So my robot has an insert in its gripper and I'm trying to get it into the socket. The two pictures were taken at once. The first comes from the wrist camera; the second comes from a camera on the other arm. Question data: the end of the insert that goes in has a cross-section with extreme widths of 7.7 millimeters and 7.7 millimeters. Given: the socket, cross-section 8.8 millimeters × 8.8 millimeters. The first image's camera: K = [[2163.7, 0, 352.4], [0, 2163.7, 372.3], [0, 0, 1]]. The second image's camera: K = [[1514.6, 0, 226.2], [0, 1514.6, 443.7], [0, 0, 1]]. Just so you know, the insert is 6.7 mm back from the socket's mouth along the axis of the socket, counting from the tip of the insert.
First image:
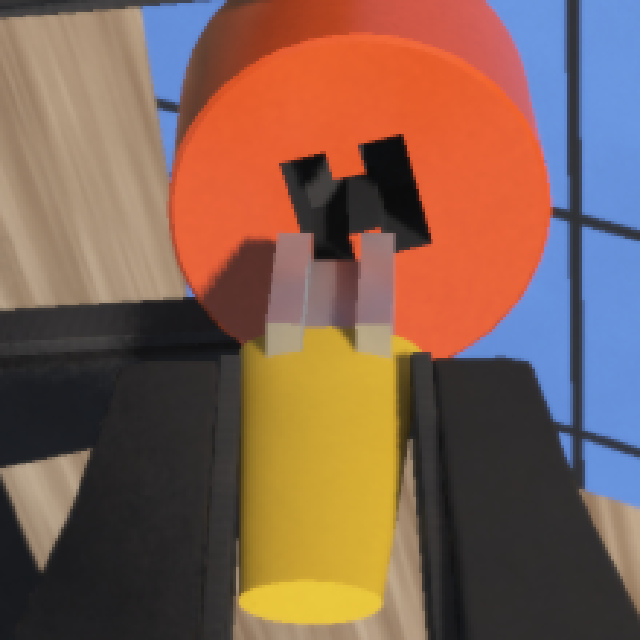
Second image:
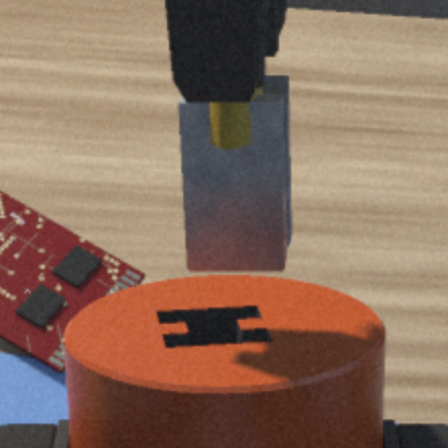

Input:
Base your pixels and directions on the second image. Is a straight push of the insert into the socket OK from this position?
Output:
Not yet. Tilt the insert's back end 3 degrees away from the camera, pivoting on its tip. Turn it 14 degrees counterclockwise, as seen from its back end. Shift the insert 2 mm left and 2 mm away from the camera. Then push it straight in.
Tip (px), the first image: [337, 281]
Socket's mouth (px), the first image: [356, 204]
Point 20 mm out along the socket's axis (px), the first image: [363, 344]
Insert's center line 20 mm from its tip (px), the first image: [324, 431]
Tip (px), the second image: [240, 255]
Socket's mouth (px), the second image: [213, 325]
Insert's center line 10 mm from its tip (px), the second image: [236, 134]
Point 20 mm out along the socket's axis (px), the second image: [208, 86]
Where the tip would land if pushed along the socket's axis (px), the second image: [241, 333]
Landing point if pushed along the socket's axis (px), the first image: [336, 237]
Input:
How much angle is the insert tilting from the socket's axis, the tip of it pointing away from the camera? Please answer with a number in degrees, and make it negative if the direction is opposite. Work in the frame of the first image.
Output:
1
